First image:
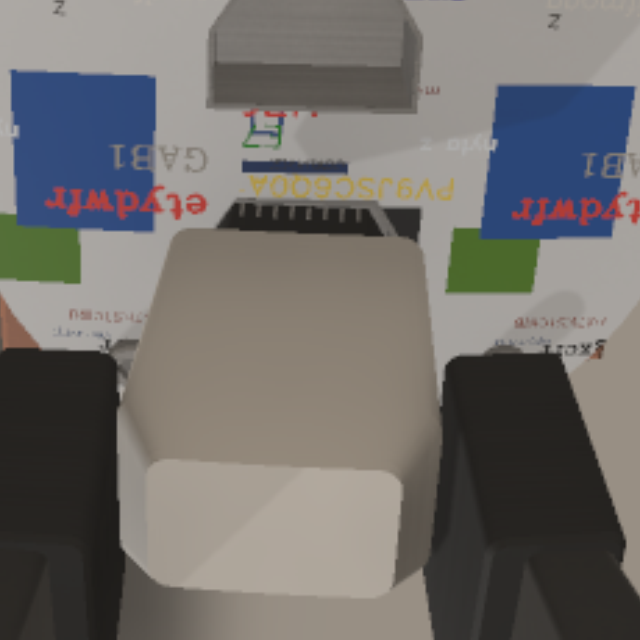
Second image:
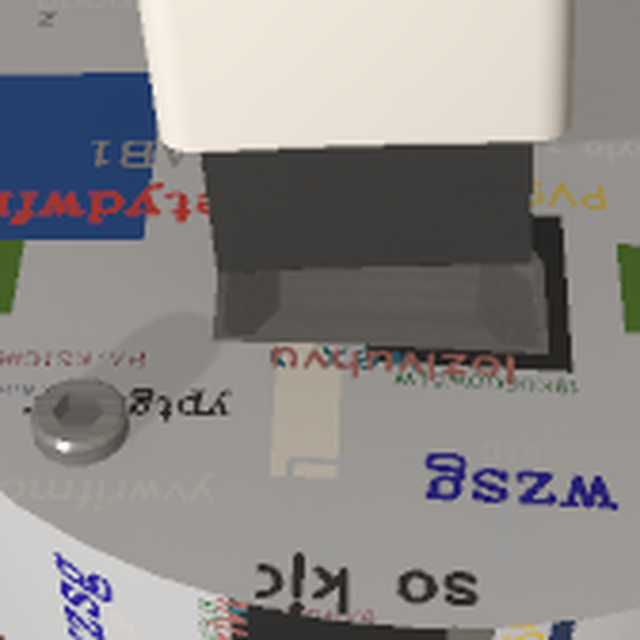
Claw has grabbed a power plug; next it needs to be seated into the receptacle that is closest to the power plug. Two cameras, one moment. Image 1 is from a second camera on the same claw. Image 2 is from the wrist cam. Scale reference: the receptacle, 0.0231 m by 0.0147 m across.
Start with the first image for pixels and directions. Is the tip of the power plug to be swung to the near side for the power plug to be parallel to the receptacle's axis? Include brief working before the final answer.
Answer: If it were straight, the power plug would be seen about 32° from end-on
It's seen about 26° from end-on
Its rear end leans 32 - 26 = 6° to the near side, so its tip points to the far side
=> yes

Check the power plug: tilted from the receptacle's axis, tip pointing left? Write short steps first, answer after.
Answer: Tip at [299, 258]
50 mm back along its center line: [274, 505]
If it were straight, that would be at [315, 552]
The difference has a component of 37.9 px left
At about 11.58 px/mm, that's 37.9 / 11.58 = 3.3 mm
Its rear end leans asin(3.3 / 50) = 4° that way, so its tip points right
=> no

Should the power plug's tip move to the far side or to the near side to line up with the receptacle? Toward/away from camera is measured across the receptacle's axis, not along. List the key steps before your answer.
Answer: The first image: tip at [299, 258], receptacle at [303, 256]
The second image: tip at [373, 212], receptacle at [381, 269]
Let g be the gap along the axis, d the offset away from the first image's camera, and s the offset to the right in the first image
s ≈ -0.6 mm
In the first image it looks 0.3 mm out along the axis: 0.53 g + 0.85 d = 0.3
In the second image it looks 4.4 mm out along the axis: 0.71 g - 0.7 d + 0.09 s = 4.4
Solving: g = 4.1 mm, d = -2.2 mm
=> far side
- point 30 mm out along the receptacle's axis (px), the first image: [313, 407]
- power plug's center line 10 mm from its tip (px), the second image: [366, 102]
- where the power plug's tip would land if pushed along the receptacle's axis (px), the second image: [371, 249]
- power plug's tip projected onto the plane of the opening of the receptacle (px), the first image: [298, 241]
